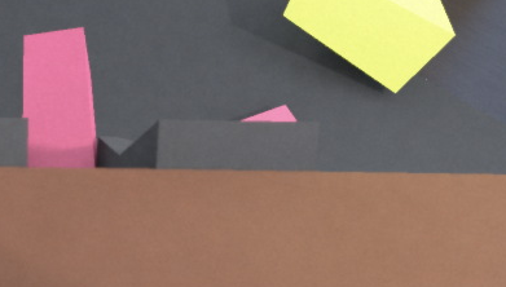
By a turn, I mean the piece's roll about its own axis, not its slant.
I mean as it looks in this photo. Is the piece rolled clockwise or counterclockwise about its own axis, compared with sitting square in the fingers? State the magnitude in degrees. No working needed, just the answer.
11° counterclockwise
